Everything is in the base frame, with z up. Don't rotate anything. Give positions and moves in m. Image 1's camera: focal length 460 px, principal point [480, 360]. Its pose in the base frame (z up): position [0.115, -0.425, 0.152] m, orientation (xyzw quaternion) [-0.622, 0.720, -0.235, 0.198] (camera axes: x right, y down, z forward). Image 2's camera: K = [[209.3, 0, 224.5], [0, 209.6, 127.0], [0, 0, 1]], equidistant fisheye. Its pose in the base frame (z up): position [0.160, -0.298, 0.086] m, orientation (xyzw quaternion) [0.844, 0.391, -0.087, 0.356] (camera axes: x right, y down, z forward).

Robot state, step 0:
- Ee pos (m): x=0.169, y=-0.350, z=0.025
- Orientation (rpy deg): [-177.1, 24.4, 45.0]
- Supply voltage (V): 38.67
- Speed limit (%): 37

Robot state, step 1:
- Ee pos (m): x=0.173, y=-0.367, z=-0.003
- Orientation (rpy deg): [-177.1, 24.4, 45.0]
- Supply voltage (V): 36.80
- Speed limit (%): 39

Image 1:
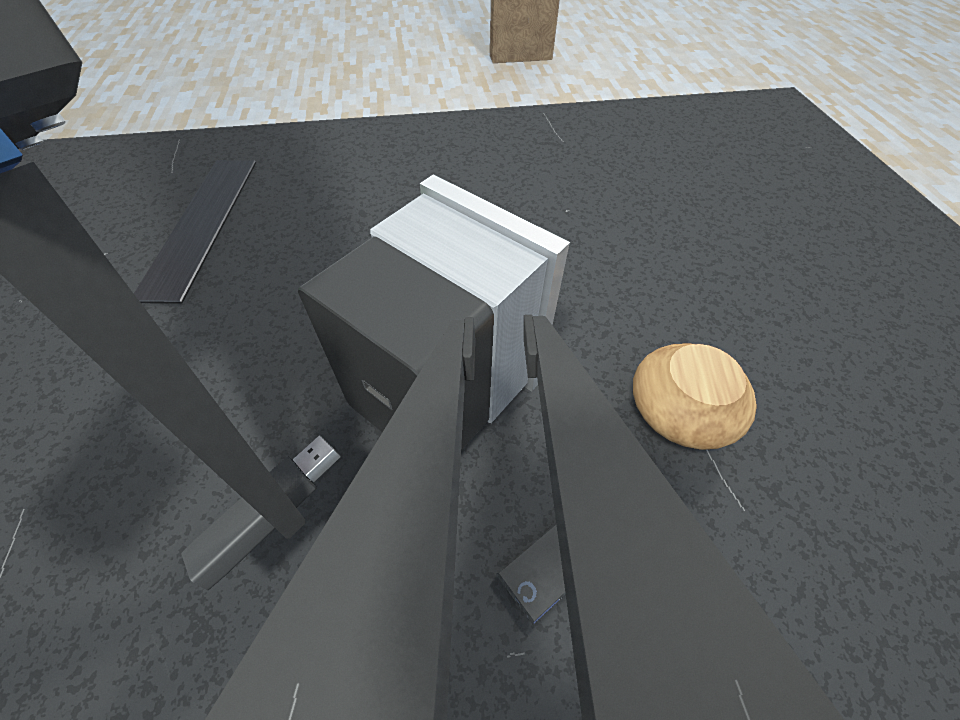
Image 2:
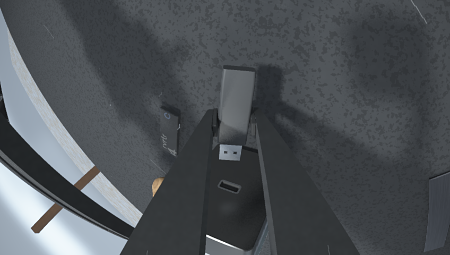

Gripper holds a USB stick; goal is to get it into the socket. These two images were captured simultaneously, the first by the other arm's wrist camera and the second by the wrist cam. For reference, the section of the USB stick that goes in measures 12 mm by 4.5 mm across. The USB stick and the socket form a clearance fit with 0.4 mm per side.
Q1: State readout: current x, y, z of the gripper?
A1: x=0.173, y=-0.367, z=-0.003
